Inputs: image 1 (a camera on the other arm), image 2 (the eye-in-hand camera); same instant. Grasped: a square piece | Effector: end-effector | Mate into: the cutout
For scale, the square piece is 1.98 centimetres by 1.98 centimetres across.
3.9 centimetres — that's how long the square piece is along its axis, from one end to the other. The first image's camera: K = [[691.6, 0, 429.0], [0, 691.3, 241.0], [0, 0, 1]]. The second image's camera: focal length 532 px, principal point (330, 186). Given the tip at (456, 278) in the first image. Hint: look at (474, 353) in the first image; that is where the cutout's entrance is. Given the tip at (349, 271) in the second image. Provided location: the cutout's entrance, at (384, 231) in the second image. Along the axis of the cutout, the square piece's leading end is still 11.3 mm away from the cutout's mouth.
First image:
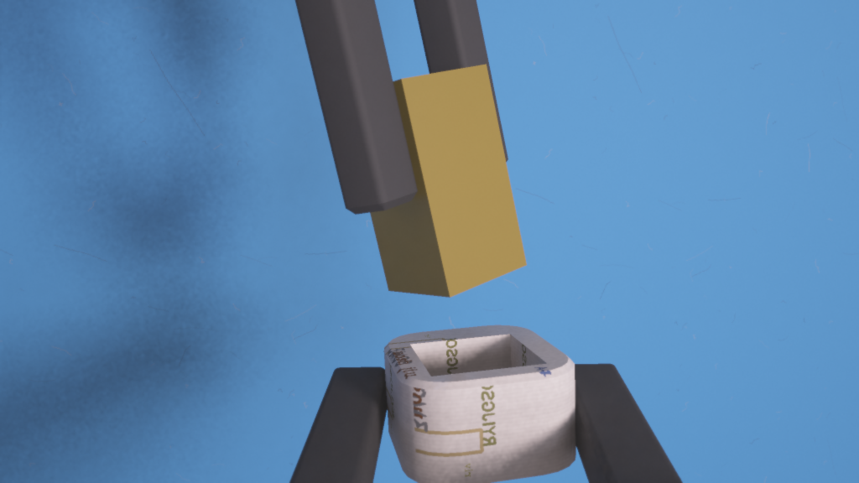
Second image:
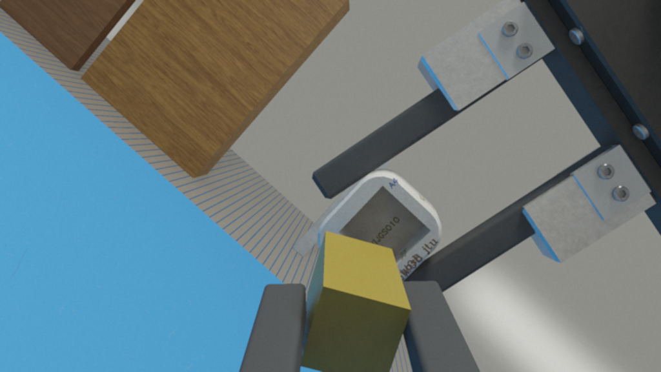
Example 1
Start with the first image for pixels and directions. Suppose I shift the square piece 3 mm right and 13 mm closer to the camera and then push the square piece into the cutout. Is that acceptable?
Not yet. Tilt the square piece's tail end 10° right and 3° farther from the camera, pivoting on its tip. Roll it 26° clockwise, as seen from its tail end. Then make that move, and guide it straight in.
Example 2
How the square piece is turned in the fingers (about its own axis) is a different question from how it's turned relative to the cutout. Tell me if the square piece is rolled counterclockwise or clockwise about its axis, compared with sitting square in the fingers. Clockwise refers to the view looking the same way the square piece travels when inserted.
Clockwise
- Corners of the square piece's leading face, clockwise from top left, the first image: (388, 290), (462, 262), (526, 265), (450, 297)
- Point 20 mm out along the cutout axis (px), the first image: (470, 243)
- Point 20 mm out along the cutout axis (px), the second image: (381, 245)
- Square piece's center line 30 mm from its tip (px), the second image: (352, 319)
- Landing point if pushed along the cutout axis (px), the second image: (352, 261)
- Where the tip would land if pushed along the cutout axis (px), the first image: (459, 334)
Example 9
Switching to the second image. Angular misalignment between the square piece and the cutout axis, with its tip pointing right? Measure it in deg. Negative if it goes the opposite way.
-7
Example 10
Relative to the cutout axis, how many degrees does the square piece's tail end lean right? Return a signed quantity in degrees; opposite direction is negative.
7
